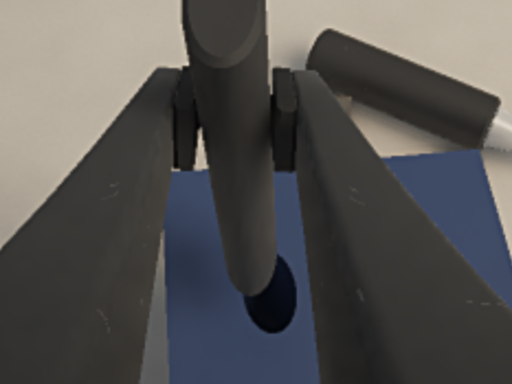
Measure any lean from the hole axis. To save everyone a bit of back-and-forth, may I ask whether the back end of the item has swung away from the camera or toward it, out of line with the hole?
Toward

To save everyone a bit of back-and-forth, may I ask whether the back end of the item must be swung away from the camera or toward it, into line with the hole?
Away

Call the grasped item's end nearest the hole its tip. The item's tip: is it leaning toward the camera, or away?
away

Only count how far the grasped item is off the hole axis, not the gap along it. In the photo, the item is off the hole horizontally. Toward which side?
The left side

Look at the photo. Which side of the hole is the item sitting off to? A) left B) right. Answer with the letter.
A

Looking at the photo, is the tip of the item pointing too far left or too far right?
It's pointing too far right.

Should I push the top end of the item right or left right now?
Right

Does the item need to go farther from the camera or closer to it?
Closer to the camera, by 1 mm.

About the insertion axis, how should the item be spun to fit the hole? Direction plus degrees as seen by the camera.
CCW 6°
